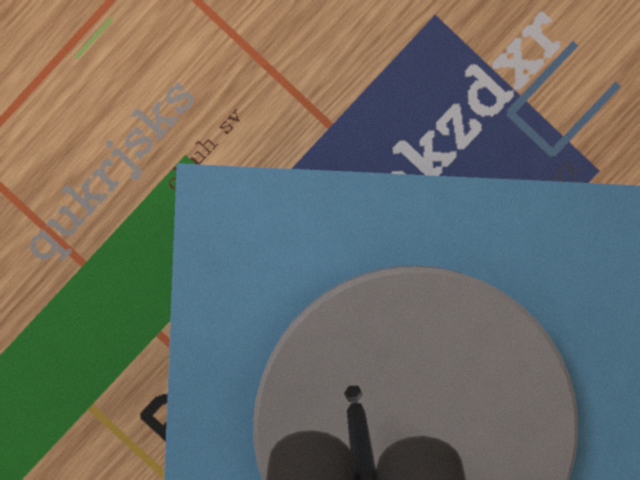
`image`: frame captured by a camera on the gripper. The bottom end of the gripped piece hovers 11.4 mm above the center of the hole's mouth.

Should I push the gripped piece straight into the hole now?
Yes. It's lined up and straight, so slide it straight in.
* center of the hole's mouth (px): (353, 393)
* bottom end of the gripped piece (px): (355, 410)
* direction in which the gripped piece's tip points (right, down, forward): [0.01, -0.04, 1.00]
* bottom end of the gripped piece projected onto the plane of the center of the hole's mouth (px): (353, 394)
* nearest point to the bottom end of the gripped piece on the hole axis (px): (355, 409)
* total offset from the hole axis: 0.1 mm
